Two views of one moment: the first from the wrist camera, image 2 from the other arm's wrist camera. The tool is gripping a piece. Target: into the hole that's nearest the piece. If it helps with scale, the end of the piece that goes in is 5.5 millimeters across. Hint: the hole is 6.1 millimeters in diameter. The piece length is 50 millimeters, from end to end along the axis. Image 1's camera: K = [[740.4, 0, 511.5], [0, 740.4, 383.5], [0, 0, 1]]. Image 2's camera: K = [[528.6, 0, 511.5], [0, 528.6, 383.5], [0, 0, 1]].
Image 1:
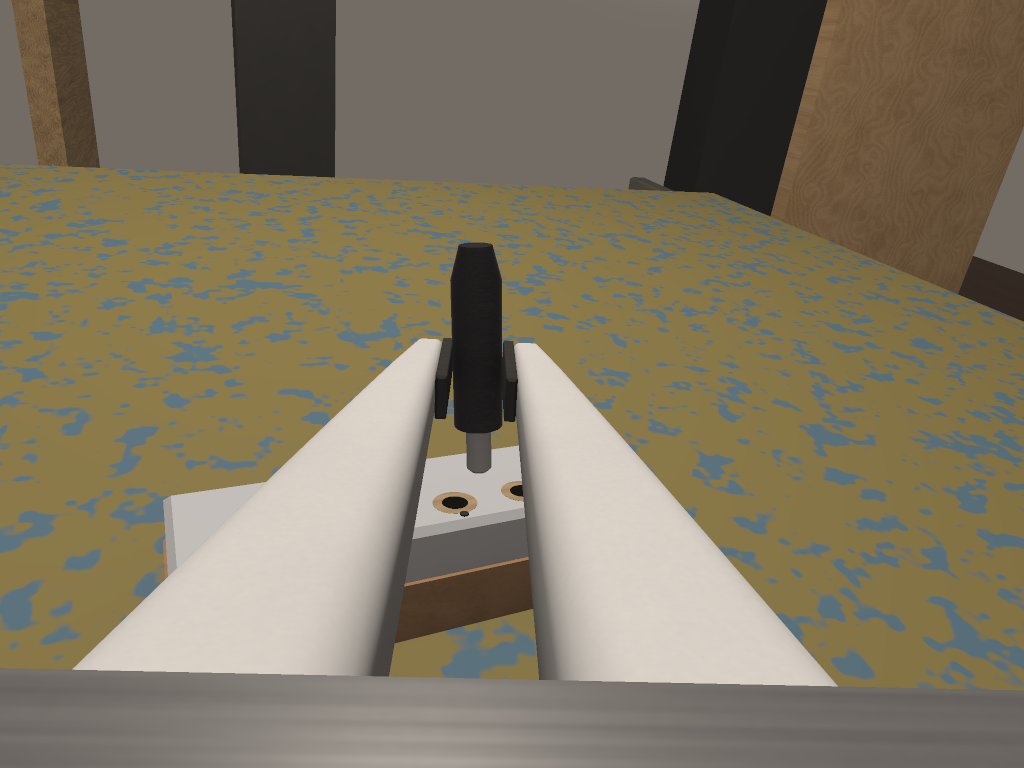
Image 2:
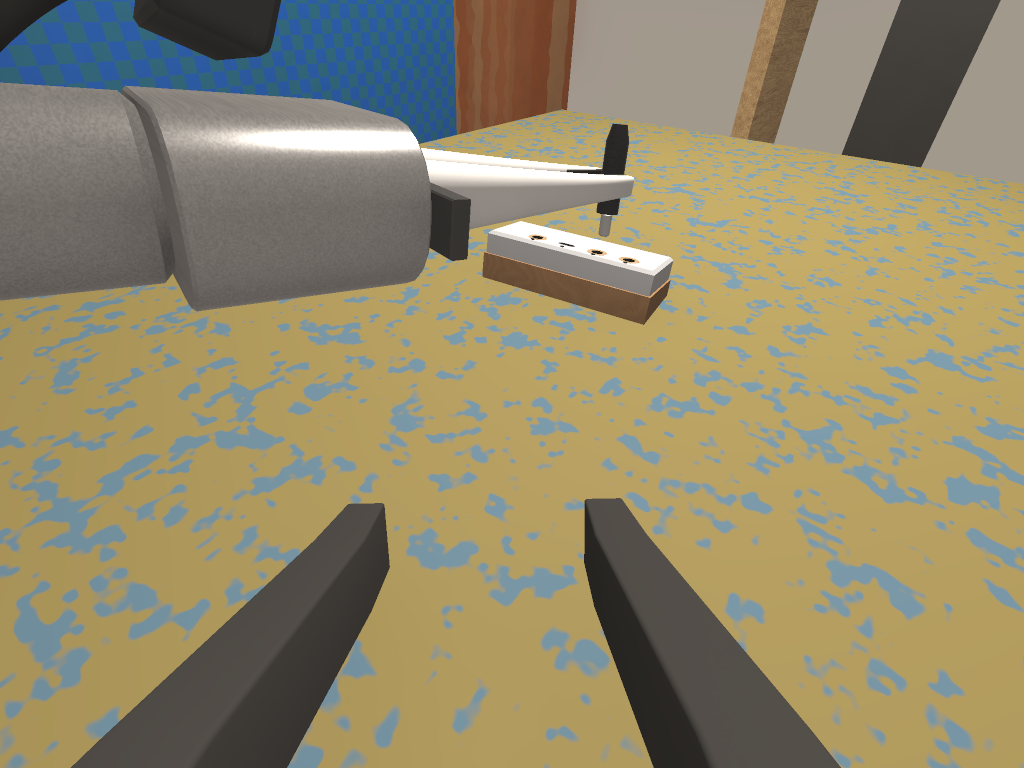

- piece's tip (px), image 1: [479, 469]
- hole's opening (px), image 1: [454, 502]
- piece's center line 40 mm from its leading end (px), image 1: [476, 293]
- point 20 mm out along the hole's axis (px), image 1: [457, 422]
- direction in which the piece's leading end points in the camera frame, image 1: [0.00, 0.94, 0.33]
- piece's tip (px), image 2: [603, 235]
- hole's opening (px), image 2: [597, 252]
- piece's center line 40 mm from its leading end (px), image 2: [616, 148]
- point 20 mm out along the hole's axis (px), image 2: [604, 212]
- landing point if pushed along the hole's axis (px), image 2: [599, 255]
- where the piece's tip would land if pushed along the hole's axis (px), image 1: [477, 510]

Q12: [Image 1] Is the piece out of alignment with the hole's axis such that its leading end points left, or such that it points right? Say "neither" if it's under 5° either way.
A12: neither

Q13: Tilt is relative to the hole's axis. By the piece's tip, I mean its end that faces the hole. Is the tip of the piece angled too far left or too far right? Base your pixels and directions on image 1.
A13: Too far right

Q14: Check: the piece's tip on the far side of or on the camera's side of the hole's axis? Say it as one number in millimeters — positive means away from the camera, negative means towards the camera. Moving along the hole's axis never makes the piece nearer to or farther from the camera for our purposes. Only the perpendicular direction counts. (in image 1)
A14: -3

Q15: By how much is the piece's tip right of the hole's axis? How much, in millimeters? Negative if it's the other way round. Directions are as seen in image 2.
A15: 2

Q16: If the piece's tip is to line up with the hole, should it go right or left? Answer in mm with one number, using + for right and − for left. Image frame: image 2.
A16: -2
